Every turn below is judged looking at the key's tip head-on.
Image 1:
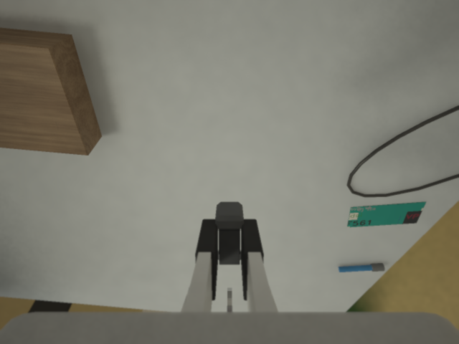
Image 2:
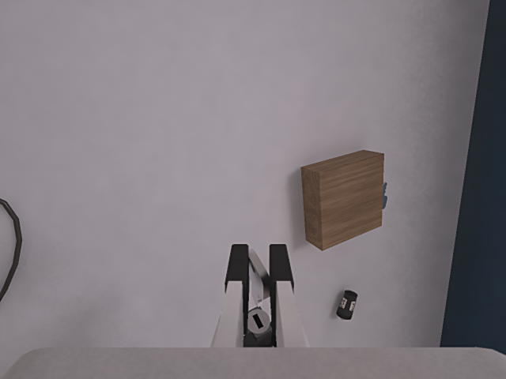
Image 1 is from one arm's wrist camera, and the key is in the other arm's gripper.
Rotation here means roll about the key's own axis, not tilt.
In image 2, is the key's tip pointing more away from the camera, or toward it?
Away
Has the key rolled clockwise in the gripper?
Yes
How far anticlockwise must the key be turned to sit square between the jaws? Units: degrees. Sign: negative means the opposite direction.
26.8
